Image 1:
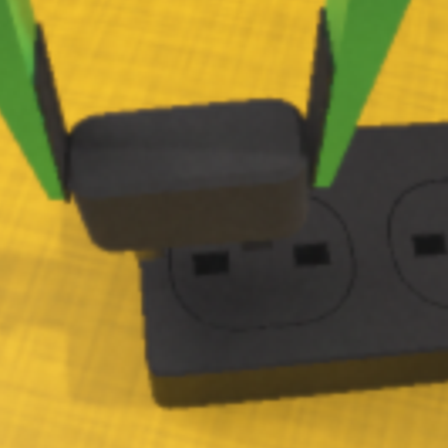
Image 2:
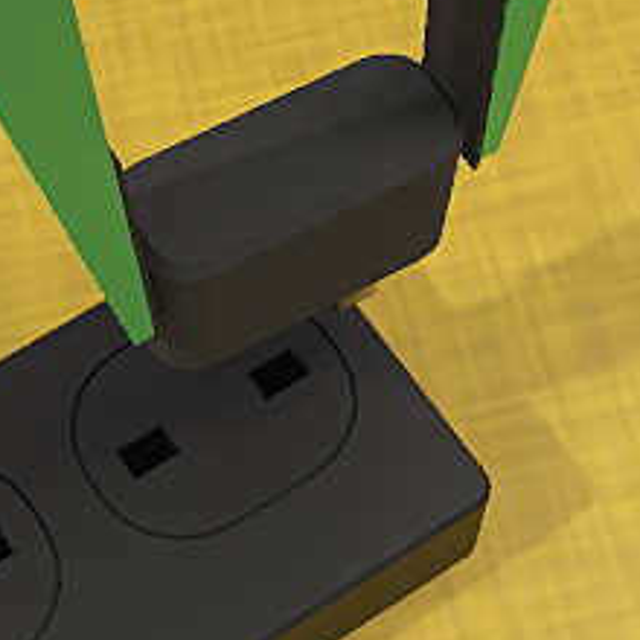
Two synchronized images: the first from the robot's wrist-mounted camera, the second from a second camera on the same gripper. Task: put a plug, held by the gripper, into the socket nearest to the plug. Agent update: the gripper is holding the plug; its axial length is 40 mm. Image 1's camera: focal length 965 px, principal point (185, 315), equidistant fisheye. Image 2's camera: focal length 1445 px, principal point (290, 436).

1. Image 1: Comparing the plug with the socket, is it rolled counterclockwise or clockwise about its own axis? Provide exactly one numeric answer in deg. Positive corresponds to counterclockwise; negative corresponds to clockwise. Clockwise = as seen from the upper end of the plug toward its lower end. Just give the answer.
-2
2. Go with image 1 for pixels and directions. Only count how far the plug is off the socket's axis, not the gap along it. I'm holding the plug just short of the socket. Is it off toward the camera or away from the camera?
It's off toward the camera.
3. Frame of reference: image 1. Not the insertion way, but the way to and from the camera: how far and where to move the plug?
2.9 mm farther from the camera
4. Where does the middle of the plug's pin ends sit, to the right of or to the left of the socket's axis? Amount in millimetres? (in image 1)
left, 12.5 mm
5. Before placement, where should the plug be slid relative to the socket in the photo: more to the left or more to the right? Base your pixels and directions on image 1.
It should be slid more to the right.
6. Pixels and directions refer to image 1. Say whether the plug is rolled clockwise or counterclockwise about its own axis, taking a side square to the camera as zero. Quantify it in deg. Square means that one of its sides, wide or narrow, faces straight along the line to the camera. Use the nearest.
clockwise, 6 degrees
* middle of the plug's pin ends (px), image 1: (203, 247)
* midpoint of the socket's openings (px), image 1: (261, 258)
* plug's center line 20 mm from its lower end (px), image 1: (194, 199)
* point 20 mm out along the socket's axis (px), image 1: (266, 213)
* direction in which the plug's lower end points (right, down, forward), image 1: [0.10, 0.38, 0.92]
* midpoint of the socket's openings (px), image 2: (214, 411)
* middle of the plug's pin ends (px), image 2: (281, 328)
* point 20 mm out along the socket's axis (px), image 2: (202, 349)
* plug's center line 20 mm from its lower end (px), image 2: (285, 250)
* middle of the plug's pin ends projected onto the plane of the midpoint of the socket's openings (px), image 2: (284, 360)
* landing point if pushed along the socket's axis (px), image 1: (204, 268)
